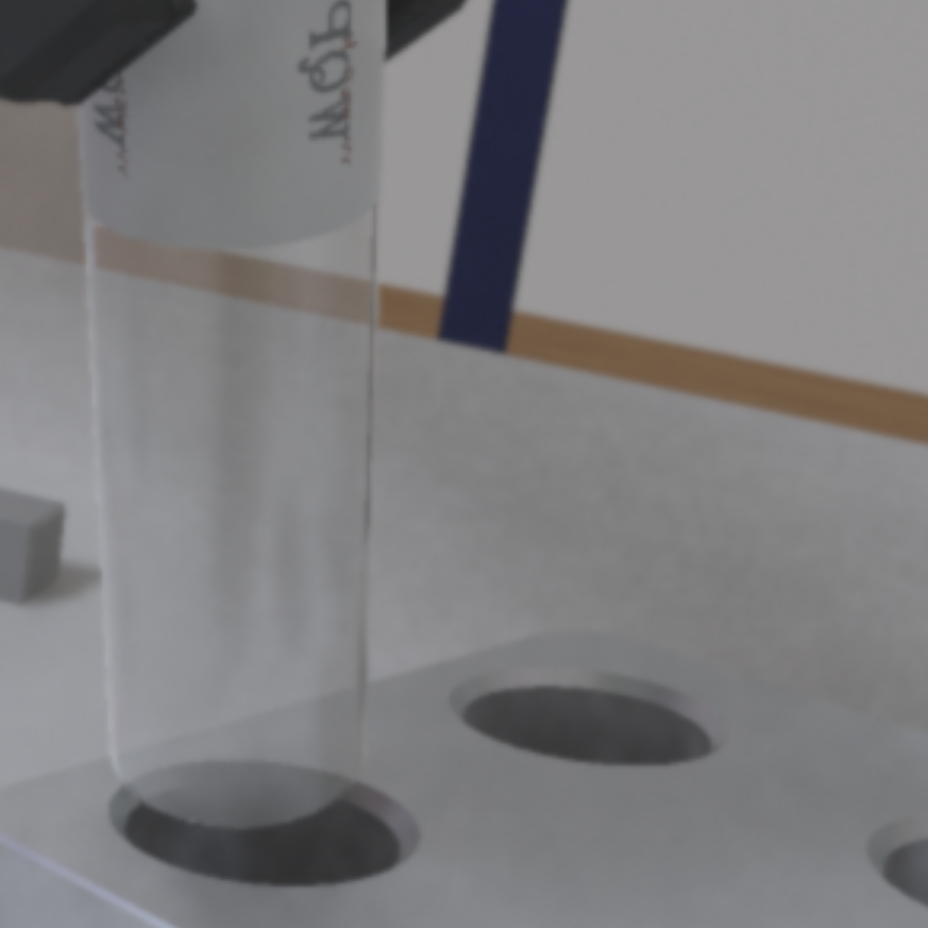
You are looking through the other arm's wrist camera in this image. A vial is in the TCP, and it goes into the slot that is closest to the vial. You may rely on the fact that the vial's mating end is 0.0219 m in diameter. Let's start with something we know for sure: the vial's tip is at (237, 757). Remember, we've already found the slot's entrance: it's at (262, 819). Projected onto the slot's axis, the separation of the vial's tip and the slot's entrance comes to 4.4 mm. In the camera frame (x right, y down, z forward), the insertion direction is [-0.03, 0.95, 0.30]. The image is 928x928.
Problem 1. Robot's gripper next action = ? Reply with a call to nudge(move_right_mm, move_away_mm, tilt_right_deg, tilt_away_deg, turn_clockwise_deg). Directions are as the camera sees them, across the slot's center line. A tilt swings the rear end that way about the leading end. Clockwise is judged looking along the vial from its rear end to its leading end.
nudge(2.6, -2.8, 4, 15, 0)
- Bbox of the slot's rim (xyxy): [126, 766, 401, 878]
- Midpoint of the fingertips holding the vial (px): (254, 53)
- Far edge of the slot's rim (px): (265, 767)
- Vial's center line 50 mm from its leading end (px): (231, 220)
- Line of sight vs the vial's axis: 53 deg
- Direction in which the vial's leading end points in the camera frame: [0.08, 0.85, 0.53]
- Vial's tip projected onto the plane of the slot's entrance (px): (233, 803)
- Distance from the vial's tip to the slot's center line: 4 mm
